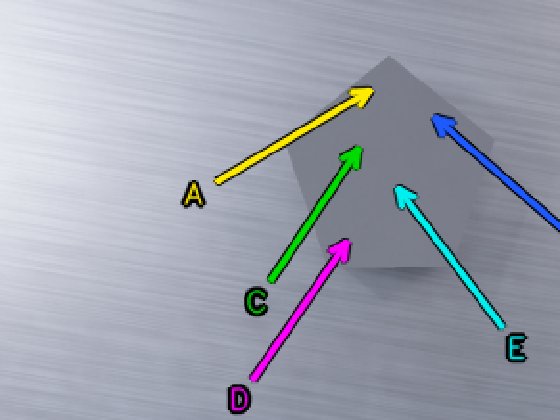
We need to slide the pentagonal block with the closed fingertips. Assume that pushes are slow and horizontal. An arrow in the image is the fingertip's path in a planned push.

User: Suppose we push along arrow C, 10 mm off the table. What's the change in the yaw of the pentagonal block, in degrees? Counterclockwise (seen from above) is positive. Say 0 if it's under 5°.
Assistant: -18
